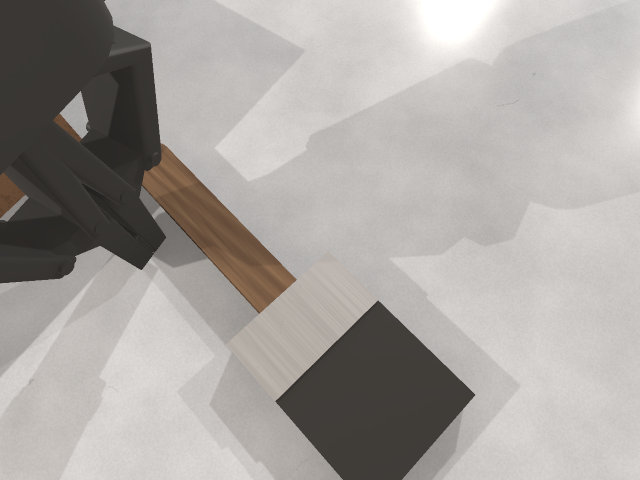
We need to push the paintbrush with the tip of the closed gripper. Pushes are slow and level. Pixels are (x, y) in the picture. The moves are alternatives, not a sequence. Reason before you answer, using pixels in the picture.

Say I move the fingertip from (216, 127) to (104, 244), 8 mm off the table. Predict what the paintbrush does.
Center of mass: (293, 313)
Looking along the push, its line passes 77 mm right of the center of mass.
Pushing on the right turns it counterclockwise.
Answer: It slides, and turns counterclockwise by about 30° (seen from above).

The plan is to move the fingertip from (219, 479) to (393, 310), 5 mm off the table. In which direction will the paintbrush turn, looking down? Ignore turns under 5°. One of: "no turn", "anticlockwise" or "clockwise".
Center of mass: (293, 313)
Looking along the push, its line passes 25 mm right of the center of mass.
Pushing on the right turns it counterclockwise.
Answer: anticlockwise

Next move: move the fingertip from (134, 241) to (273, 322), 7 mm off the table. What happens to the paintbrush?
Center of mass: (293, 313)
Looking along the push, its line passes 7 mm right of the center of mass.
The fingertip meets that side 74° from head-on, so it slides along it, and the force ends up near the center of mass.
Answer: It slides along with almost no turn.

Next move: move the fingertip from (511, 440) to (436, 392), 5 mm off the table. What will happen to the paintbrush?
Center of mass: (293, 313)
Looking along the push, its line passes 4 mm right of the center of mass.
That leaves almost no lever to turn it.
Answer: It slides along with almost no turn.
